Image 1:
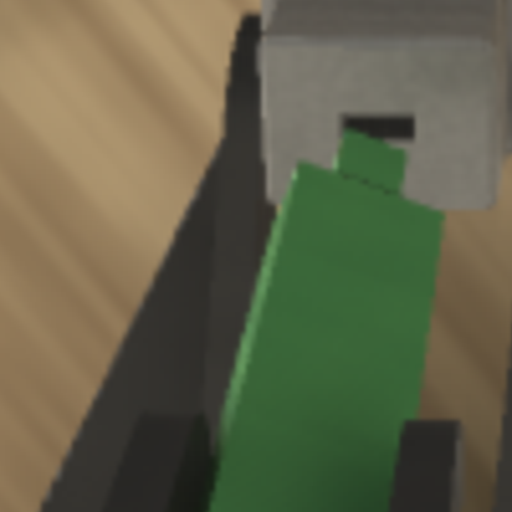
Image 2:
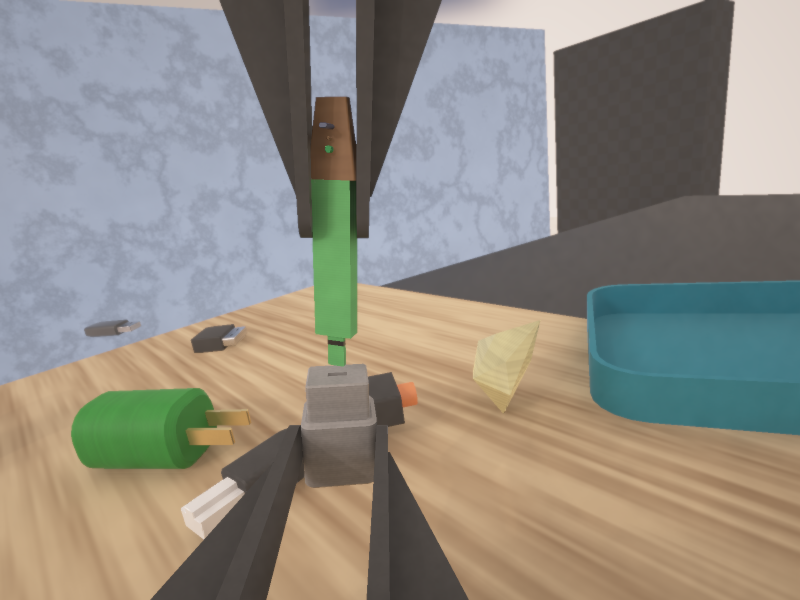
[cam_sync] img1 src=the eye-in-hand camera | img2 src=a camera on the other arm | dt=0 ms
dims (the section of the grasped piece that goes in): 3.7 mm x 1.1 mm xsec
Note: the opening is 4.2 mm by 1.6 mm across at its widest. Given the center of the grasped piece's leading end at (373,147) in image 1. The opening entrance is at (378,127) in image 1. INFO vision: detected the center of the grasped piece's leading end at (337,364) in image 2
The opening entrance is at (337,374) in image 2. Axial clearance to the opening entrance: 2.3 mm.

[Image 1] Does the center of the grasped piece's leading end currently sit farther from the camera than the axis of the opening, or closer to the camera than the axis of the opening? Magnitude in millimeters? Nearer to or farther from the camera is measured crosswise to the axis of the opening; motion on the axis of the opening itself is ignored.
0.0 mm

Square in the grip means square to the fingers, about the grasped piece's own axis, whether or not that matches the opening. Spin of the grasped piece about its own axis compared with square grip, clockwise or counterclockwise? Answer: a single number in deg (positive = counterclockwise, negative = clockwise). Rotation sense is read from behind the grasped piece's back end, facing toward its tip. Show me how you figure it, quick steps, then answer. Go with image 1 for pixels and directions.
Across its tip, its midline runs from (342,136) to (404,159)
Square in the fingers, that would run from (340,146) to (407,148)
So it's rolled about 21° clockwise
Final answer: -21

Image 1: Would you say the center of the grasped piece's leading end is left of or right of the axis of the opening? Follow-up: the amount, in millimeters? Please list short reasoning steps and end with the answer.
Tip at (373,147), opening at (378,127)
Gap along the axis ≈ 2.3 mm
Pushed straight in, it lands at (379,128)
Its miss has a component of 0.9 px right
Scale that way ≈ 17.82 px/mm
Offset = 0.9 / 17.82 = 0.1 mm
Final answer: right, 0.1 mm

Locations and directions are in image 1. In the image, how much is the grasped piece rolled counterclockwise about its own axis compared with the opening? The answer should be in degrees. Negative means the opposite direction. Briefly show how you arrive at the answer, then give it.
Across its tip, its midline runs from (342,136) to (404,159)
Matched to the opening, that would run from (340,147) to (407,147)
So it's rolled about 23° clockwise
Final answer: -23

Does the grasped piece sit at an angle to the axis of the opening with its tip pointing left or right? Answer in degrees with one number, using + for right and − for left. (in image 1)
-2

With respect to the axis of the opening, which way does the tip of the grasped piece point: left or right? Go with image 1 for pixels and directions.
left
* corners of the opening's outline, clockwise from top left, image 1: (340,113), (415,114), (416,141), (341,140)
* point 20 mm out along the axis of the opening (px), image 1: (324,325)
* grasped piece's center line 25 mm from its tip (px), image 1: (317,423)
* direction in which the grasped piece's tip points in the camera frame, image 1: [0.02, -0.34, 0.94]
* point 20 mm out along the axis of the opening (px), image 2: (333,285)
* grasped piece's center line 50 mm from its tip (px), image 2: (333,117)
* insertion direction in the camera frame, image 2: [0.01, 0.96, 0.28]
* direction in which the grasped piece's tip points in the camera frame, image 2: [-0.02, 0.96, 0.29]
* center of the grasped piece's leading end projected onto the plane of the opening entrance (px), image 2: (337,374)
